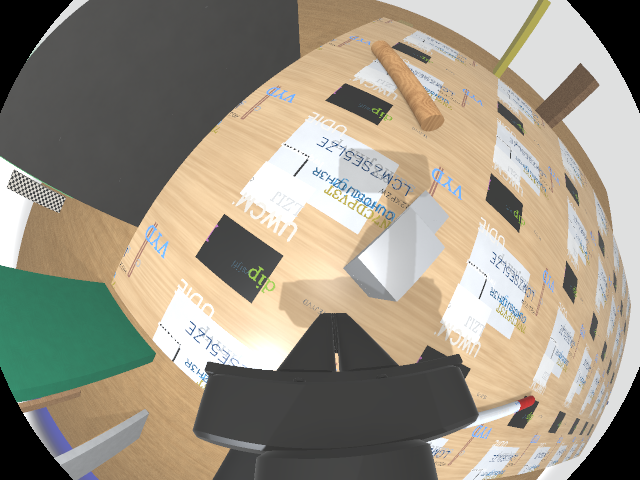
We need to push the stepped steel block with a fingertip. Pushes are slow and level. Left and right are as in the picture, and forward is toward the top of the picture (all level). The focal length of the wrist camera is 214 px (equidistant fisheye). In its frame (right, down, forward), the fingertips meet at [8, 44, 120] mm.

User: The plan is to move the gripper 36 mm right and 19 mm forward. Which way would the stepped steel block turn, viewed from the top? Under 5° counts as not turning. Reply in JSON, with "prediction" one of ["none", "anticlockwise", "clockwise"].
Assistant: {"prediction": "anticlockwise"}

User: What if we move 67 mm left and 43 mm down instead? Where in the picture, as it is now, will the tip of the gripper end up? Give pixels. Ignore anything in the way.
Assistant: [245, 305]

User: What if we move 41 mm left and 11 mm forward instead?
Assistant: [264, 294]

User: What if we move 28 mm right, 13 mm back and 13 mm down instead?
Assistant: [373, 330]

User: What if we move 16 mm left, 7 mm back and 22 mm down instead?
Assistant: [307, 320]

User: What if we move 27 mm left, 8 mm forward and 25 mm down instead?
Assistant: [291, 299]

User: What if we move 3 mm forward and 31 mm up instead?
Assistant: [338, 317]

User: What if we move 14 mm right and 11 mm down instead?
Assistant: [353, 312]
